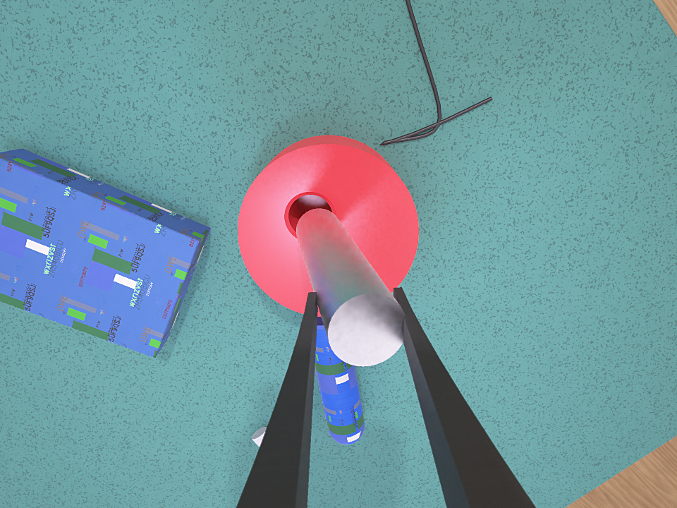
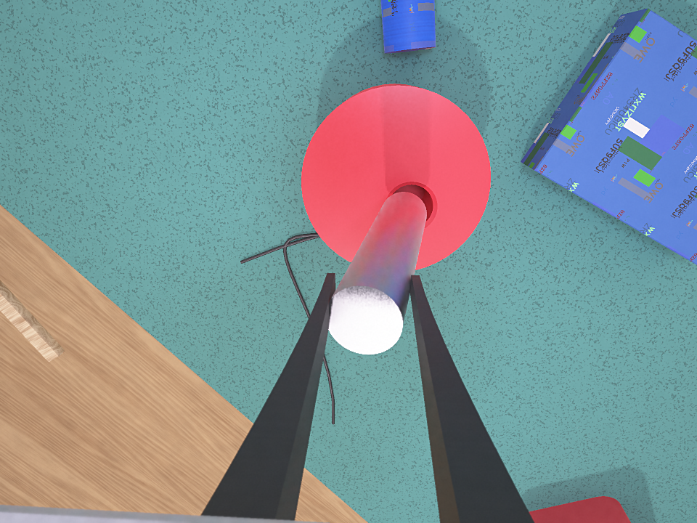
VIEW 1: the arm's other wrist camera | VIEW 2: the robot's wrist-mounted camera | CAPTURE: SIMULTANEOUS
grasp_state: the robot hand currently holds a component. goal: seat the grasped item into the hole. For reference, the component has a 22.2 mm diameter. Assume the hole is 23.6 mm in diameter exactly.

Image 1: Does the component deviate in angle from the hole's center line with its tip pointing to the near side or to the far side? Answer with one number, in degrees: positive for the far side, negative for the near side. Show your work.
Tip at (318, 230)
50 mm back along its center line: (335, 264)
If it were straight, that would be at (314, 268)
The difference has a component of 6.0 px to the near side
At about 2.41 px/mm, that's 6.0 / 2.41 = 2.5 mm
Its back end leans asin(2.5 / 50) = 3° that way, so its tip points to the far side
=> 3

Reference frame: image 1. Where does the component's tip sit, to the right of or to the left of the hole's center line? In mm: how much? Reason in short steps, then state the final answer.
Tip at (318, 230), hole at (310, 217)
Gap along the axis ≈ 18.6 mm
Pushed straight in, it lands at (319, 220)
Its miss has a component of 9.6 px right
Scale that way ≈ 1.89 px/mm
Offset = 9.6 / 1.89 = 5.1 mm
=> Right, 5.1 mm

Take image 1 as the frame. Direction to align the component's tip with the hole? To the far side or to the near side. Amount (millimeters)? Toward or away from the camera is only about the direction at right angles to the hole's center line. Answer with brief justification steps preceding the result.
Image 1: tip at (318, 230), hole at (310, 217)
Image 2: tip at (403, 214), hole at (410, 207)
Let g be the gap along the axis, d the offset away from image 1's camera, and s the offset to the right in image 1
s ≈ 5.1 mm
In image 1 it looks 5.6 mm out along the axis: 0.27 g + 0.96 d - 0.04 s = 5.6
In image 2 it looks 2.1 mm out along the axis: 0.28 g - 0.85 d - 0.45 s = 2.1
Solving: g = 18.4 mm, d = 0.9 mm
=> Near side, 0.9 mm
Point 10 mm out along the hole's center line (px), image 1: (309, 222)
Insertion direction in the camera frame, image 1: [-0.01, -0.34, 0.94]
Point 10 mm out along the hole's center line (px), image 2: (412, 213)
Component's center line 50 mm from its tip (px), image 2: (389, 251)
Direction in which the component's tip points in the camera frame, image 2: [0.22, -0.38, 0.90]
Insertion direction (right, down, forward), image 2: [0.06, -0.38, 0.92]
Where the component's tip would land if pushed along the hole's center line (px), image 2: (401, 204)
